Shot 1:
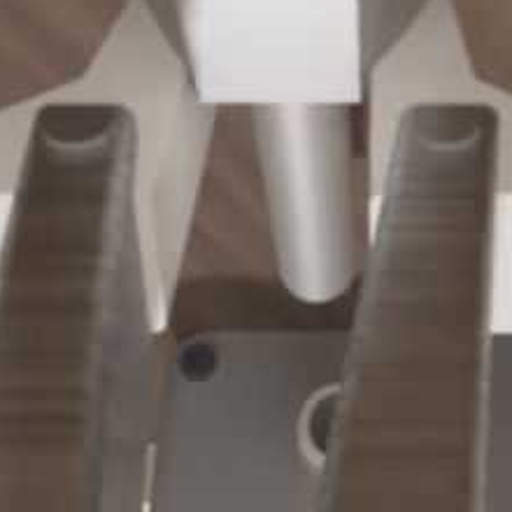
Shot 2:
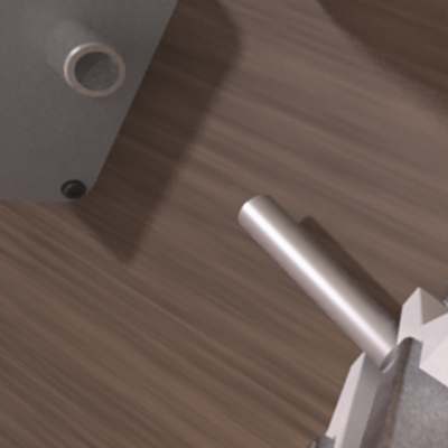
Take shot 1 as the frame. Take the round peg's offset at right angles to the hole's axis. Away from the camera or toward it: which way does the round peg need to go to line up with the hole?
toward
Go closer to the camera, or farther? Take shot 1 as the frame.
Closer.
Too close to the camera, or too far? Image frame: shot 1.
Too far.
